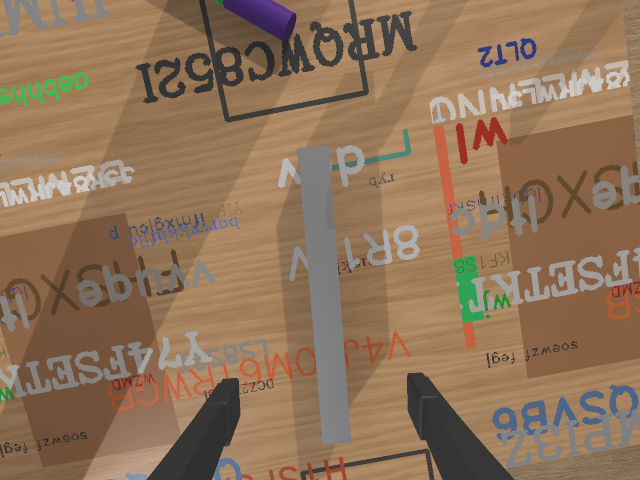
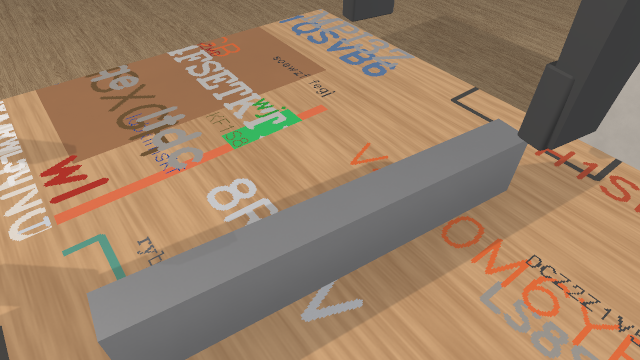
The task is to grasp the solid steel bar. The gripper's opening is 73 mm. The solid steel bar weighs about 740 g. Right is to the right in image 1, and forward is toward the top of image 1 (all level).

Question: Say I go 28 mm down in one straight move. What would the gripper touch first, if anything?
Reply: Nothing
